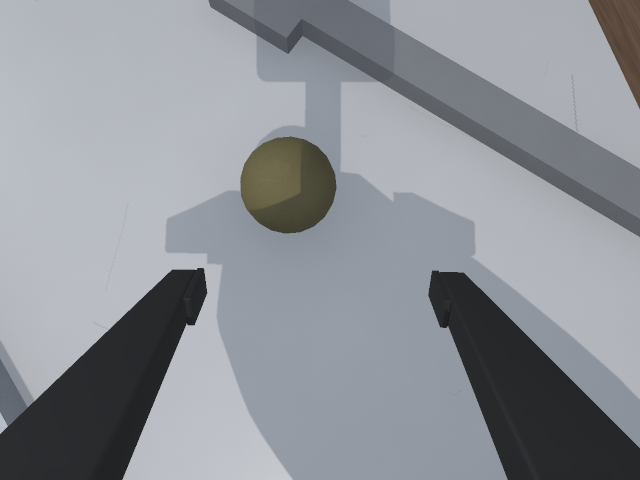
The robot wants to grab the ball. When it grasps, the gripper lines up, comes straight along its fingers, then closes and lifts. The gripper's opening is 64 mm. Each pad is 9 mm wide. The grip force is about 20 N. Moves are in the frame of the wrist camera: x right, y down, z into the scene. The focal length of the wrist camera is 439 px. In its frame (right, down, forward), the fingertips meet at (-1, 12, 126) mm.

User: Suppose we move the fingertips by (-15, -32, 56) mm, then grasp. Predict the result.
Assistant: It's held firmly, and lifts cleanly.

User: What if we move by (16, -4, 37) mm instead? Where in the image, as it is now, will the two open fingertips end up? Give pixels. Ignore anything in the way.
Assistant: (275, 261) and (448, 263)

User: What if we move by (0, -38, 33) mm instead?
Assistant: (229, 167) and (407, 169)

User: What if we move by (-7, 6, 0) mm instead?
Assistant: (182, 299) and (406, 302)

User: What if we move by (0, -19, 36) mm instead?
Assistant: (231, 220) and (405, 222)

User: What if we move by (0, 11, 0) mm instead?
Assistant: (206, 318) and (429, 320)

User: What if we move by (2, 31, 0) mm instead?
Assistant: (213, 389) and (437, 391)

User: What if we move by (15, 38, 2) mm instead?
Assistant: (260, 408) and (480, 410)

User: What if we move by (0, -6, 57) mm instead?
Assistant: (241, 252) and (395, 253)
